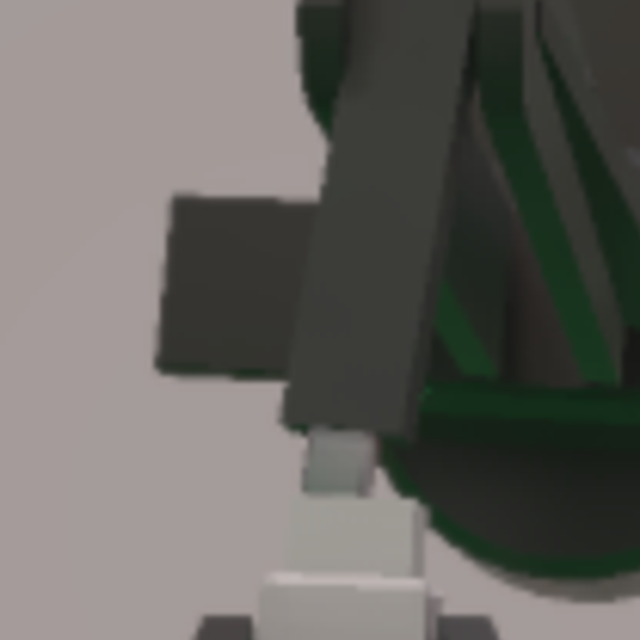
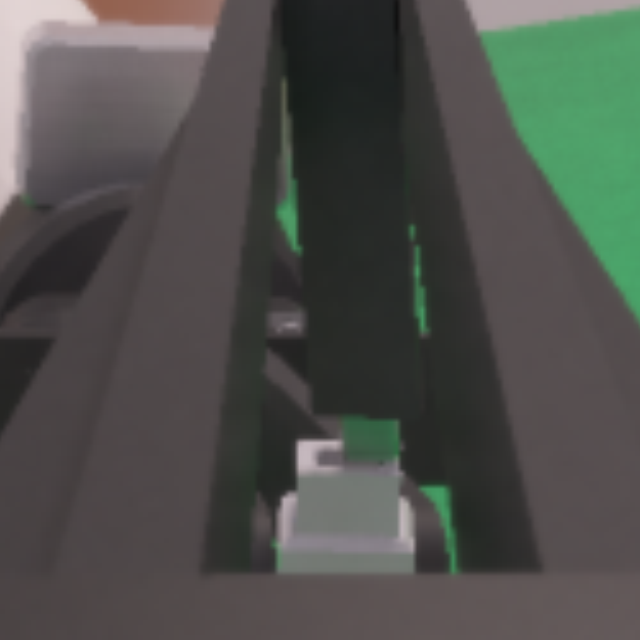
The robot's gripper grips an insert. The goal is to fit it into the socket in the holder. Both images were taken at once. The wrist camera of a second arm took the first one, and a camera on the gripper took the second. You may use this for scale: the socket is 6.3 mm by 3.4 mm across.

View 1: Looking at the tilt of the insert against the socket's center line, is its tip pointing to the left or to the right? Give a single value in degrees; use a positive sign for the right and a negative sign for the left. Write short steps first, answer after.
Tip at (334, 497)
30 mm back along its center line: (398, 133)
If it were straight, that would be at (355, 122)
The difference has a component of 43.7 px to the right
At about 12.58 px/mm, that's 43.7 / 12.58 = 3.5 mm
Its back end leans asin(3.5 / 30) = 7° that way, so its tip points to the left
=> -7
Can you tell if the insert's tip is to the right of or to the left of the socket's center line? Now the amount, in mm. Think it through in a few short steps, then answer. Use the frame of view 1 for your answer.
Tip at (334, 497), socket at (359, 502)
Gap along the axis ≈ 0.4 mm
Pushed straight in, it lands at (334, 503)
Its miss has a component of 25.1 px to the left
Scale that way ≈ 12.94 px/mm
Offset = 25.1 / 12.94 = 1.9 mm
=> left, 1.9 mm
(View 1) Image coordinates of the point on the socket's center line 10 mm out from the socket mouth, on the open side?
(366, 374)
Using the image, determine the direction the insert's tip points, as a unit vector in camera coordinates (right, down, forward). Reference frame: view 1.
[-0.17, 0.97, -0.17]
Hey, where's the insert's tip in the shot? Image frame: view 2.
(371, 457)
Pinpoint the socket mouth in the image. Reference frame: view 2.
(348, 457)
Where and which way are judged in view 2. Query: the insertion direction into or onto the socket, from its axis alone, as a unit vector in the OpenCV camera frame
[-0.04, 0.99, 0.15]
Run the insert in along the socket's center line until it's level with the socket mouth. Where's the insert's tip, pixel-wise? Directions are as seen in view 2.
(371, 461)
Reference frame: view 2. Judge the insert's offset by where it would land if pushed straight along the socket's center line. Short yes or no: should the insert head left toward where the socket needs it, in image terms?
Yes
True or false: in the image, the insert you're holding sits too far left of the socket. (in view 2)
False
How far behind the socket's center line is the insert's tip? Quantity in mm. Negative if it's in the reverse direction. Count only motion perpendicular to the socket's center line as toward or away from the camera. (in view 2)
-0.6
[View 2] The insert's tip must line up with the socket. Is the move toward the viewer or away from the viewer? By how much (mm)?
away, 0.6 mm
